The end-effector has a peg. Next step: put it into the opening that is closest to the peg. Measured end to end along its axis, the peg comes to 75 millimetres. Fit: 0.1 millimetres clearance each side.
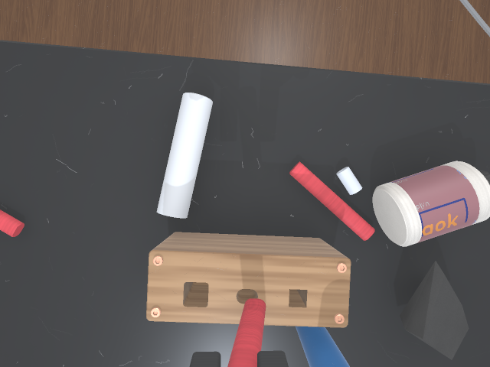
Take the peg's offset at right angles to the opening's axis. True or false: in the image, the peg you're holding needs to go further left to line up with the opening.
True

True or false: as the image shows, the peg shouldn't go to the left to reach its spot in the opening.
False

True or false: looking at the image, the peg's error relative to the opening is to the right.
True

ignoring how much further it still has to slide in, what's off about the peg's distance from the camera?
it's too far

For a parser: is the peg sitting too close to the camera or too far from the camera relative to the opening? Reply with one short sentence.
It is too far from the camera.

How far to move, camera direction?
5.0 mm toward the camera.

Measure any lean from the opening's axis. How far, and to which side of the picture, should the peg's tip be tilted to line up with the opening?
8° to the left

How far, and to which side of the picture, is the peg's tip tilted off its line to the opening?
8° to the right

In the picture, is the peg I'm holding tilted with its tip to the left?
No
